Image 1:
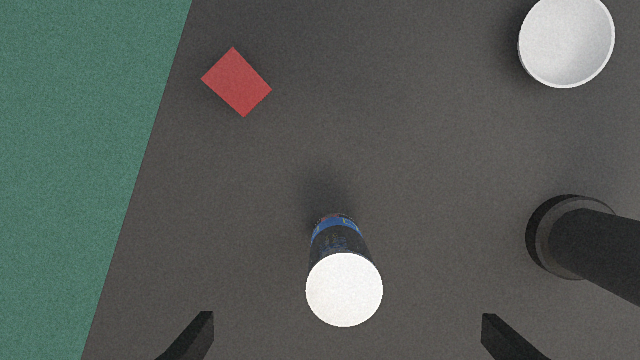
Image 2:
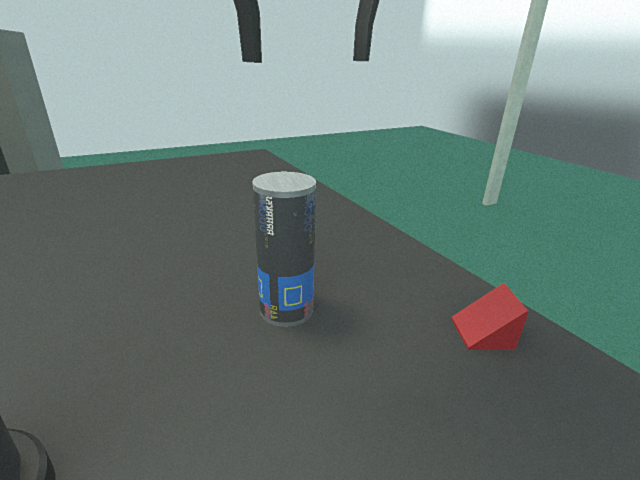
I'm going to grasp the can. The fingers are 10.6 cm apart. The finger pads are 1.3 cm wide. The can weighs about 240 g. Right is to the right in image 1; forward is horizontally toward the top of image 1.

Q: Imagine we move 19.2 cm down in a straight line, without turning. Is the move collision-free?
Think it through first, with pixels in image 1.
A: Path of the gripper's tip: (347, 327) to (332, 219)
Height above the table: 22.6 cm to 3.3 cm
Nothing is in the way.
Answer: Yes.
